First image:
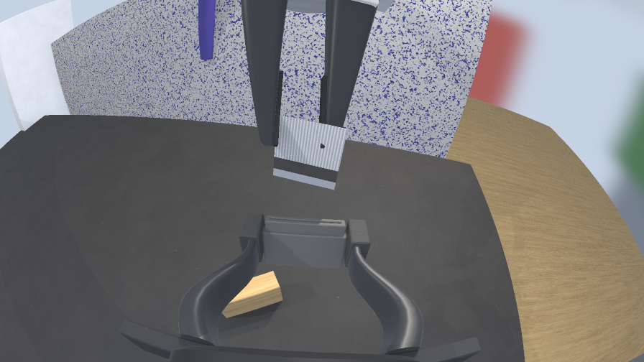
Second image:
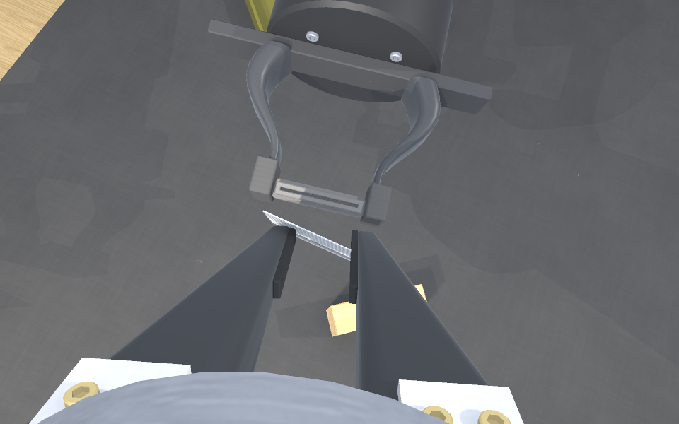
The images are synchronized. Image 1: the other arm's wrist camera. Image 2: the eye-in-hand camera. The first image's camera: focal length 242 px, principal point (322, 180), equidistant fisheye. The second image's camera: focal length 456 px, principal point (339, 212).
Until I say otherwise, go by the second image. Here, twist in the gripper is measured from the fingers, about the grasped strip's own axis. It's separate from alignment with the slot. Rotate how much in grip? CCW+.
+20°
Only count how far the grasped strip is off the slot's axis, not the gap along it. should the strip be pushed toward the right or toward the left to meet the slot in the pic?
toward the right
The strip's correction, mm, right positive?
1.6 mm
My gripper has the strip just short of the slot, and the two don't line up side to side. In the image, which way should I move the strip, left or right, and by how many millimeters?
Right, 1.6 mm
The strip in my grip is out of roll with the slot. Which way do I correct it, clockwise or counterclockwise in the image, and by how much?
Counterclockwise, by 11°.
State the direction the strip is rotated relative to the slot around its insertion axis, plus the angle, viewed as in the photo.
clockwise, 11°
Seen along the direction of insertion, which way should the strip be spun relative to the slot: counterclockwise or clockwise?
It should be spun counterclockwise.
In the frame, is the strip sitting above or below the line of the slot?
Below
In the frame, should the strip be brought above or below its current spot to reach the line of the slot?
Above
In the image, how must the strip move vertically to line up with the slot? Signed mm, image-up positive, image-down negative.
+17.1 mm
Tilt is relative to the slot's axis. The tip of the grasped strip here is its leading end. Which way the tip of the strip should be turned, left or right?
It should be turned to the left.
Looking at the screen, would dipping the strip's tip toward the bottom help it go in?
No
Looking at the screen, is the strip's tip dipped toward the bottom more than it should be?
Yes
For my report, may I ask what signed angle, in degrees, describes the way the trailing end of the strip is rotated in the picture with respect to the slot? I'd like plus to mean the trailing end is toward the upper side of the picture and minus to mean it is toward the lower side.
+10°
